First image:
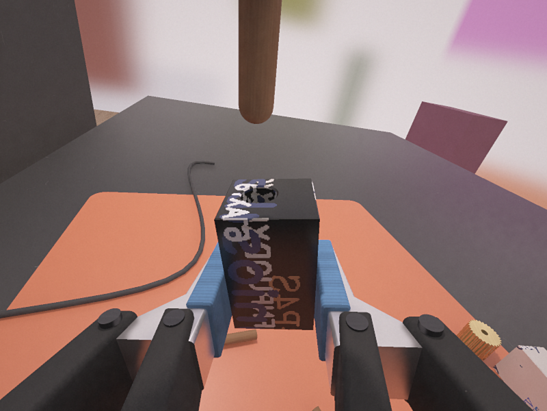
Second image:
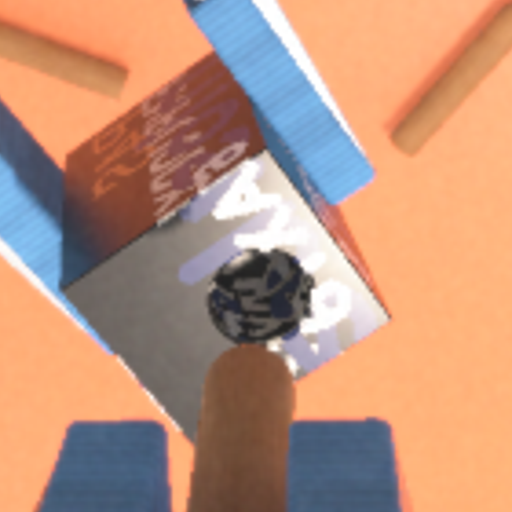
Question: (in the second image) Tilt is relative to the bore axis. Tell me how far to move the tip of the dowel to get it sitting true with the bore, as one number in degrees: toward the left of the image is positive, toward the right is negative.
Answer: 8°
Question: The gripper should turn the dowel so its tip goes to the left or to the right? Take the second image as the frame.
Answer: So the tip goes to the left.
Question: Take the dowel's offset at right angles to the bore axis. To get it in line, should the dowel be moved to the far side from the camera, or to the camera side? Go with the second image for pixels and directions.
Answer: To the far side from the camera, 3.9 mm.
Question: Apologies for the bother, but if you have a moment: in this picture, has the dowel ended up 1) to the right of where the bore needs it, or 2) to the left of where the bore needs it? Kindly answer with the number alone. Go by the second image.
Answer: 2
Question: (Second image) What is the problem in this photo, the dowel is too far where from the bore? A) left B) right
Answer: A
